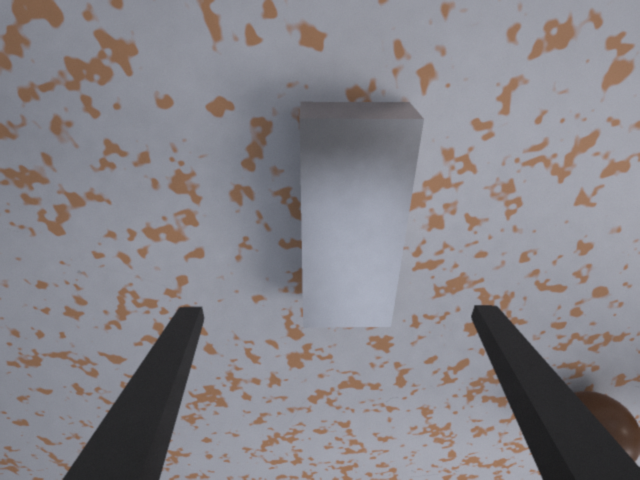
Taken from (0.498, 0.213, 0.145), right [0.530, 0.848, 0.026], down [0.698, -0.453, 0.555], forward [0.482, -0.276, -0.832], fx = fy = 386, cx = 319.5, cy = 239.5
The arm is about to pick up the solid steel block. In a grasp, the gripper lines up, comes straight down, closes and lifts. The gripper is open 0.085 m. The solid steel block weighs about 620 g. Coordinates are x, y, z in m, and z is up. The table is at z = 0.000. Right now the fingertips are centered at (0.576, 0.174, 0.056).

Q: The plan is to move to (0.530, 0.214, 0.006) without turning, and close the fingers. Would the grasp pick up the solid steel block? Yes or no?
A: No
